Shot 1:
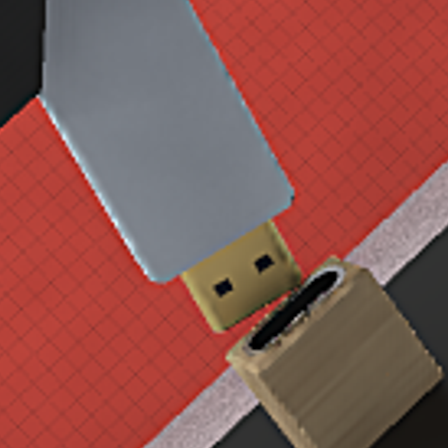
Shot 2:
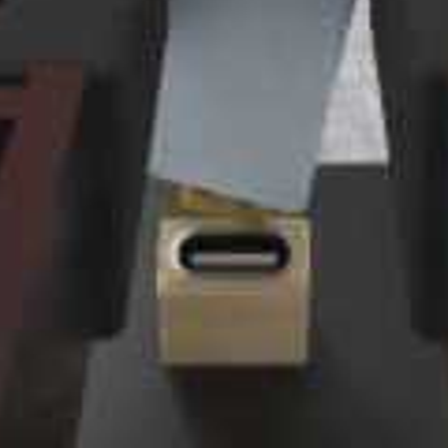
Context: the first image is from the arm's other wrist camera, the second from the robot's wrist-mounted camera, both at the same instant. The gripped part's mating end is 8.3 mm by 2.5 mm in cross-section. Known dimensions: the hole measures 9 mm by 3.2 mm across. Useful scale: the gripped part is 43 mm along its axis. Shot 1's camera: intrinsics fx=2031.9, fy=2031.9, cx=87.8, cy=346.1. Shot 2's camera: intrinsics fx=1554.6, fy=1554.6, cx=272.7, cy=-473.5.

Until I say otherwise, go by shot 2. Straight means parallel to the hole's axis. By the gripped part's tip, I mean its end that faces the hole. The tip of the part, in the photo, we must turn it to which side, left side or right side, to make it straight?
right

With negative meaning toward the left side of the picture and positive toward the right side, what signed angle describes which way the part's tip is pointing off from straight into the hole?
-7°

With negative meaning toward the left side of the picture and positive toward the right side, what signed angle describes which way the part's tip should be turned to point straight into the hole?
+7°

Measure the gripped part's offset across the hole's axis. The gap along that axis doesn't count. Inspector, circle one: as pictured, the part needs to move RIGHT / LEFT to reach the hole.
Right

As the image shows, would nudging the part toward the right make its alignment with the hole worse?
No

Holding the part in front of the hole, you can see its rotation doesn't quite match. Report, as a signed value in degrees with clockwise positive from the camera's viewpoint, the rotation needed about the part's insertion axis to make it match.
-12 degrees

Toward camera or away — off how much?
4 mm away from the camera.
